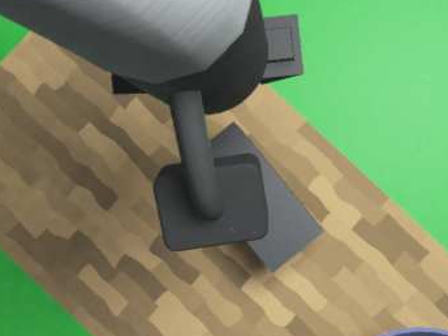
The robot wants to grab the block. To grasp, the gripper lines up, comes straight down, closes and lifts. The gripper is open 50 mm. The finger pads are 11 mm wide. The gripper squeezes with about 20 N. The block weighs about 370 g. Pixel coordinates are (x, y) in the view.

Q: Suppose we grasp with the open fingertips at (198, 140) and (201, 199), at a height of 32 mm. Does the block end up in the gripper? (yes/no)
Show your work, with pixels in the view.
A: Way in: clear.
The fingers overlap it by 40 mm from their tips.
They meet a corner or a slope.
That's too steep for friction to hold.
Answer: no
